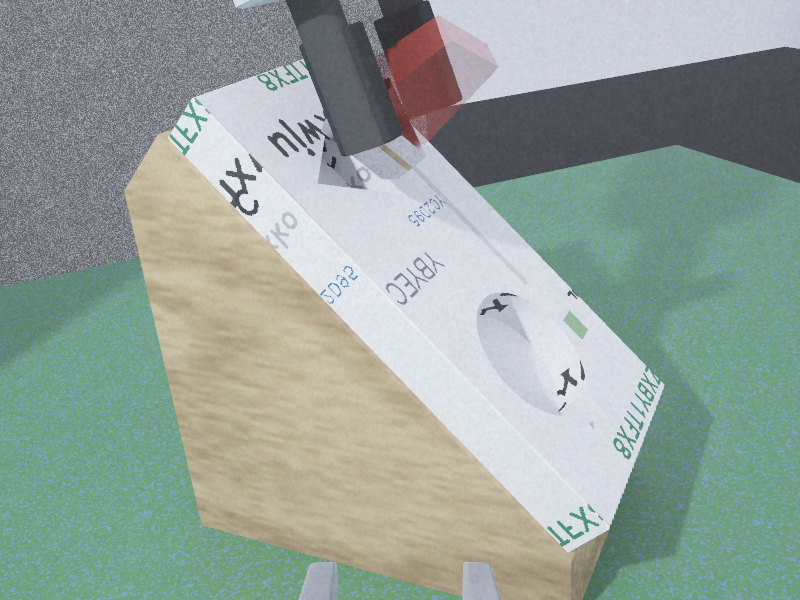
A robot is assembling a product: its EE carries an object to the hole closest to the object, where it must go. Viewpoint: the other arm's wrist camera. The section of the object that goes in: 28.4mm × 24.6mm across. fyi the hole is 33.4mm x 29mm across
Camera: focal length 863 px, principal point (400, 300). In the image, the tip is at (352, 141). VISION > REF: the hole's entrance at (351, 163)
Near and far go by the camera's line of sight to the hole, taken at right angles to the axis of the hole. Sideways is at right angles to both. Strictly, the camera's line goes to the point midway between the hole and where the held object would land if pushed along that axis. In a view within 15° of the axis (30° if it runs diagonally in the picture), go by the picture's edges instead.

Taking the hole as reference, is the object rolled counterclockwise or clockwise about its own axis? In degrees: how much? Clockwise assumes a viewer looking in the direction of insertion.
27 deg clockwise

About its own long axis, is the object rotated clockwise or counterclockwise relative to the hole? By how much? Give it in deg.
27 deg clockwise
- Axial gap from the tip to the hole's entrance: 7 mm

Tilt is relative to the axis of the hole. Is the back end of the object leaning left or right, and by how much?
Right, 10°

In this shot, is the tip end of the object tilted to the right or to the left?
It's tilted to the left.

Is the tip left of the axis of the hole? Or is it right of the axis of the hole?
Left

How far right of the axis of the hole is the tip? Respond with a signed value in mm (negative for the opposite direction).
-4

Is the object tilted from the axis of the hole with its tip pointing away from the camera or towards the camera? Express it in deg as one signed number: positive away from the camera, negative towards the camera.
-6

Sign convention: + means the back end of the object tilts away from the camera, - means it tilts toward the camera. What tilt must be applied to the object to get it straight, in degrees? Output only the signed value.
-6

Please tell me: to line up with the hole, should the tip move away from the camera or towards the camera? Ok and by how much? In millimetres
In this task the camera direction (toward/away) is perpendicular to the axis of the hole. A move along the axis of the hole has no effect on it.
2 mm away

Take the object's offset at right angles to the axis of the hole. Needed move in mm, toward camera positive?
-2 mm
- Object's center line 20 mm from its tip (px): (402, 98)
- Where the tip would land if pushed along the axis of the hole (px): (339, 157)
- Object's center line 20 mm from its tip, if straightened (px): (392, 92)
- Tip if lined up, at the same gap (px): (364, 147)
